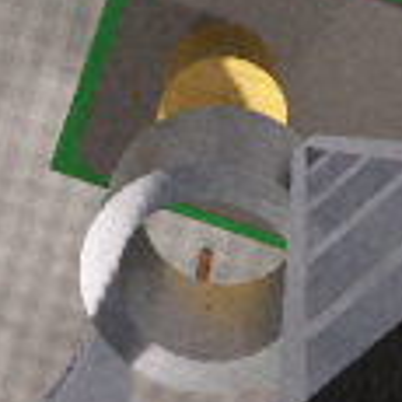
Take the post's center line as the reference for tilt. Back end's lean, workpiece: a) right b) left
b
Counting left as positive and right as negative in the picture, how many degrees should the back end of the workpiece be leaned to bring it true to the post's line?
-5°
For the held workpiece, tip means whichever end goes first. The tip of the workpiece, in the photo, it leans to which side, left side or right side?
right
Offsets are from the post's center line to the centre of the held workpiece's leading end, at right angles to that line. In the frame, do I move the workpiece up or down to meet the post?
up
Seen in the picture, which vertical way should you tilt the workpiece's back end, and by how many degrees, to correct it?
Up, 7°
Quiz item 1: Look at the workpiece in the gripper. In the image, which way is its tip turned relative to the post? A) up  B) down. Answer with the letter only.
A
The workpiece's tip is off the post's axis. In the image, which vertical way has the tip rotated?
Up
